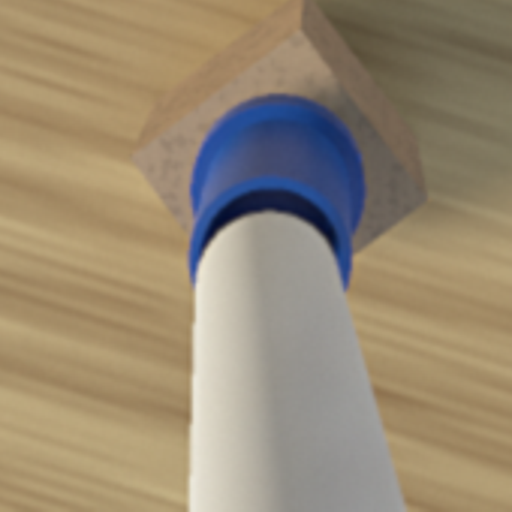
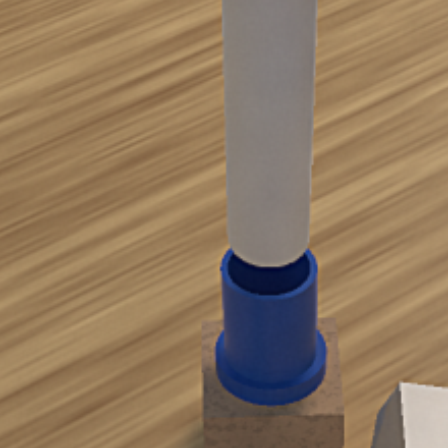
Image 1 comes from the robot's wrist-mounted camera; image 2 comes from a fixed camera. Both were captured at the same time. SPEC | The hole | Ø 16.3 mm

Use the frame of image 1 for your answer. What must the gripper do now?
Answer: Tilt the held item's back end 4.4 degrees to the left and 5.4 degrees away from the viewer, pivoting on its leading end. Then slide it straight in.
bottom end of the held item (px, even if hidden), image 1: x=267, y=283
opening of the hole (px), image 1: x=270, y=258
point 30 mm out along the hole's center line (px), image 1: x=256, y=386
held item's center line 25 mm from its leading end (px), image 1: x=278, y=372
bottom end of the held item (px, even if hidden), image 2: x=268, y=239
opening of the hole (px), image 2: x=269, y=267
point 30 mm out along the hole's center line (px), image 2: x=266, y=139
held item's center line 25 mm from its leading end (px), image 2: x=269, y=142
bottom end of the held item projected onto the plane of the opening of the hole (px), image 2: x=269, y=267
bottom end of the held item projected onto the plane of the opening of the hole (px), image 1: x=270, y=258
